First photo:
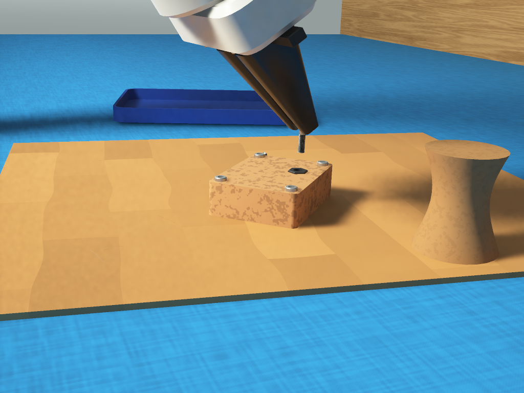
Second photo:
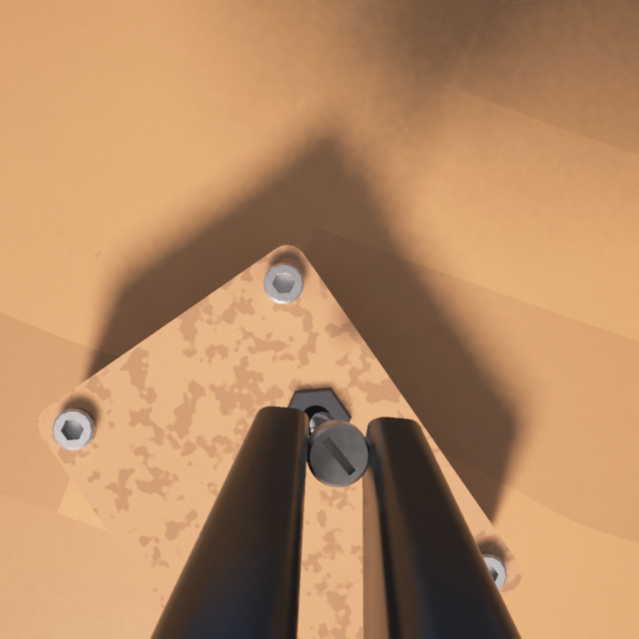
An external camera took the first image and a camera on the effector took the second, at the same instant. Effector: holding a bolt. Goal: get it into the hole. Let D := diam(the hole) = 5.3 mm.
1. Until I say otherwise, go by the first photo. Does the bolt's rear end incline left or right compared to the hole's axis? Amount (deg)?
1 degree right
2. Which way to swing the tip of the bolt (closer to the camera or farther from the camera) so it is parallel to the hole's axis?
Closer
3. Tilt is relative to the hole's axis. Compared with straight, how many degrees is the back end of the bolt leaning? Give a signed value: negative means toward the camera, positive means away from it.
-3°
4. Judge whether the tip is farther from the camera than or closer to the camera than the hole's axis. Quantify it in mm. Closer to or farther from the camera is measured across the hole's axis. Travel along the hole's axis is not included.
0.1 mm farther
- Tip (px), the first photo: (301, 152)
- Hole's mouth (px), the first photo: (297, 169)
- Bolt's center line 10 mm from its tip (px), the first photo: (302, 135)
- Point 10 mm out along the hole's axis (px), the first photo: (298, 153)
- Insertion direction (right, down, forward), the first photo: [-0.03, 0.95, 0.31]
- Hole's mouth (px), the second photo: (315, 421)
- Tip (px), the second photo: (322, 424)
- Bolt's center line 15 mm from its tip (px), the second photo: (333, 445)
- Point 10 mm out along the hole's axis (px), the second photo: (317, 431)
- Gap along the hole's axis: 10.7 mm
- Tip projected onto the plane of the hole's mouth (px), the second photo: (320, 414)
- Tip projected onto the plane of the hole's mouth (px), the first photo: (300, 170)
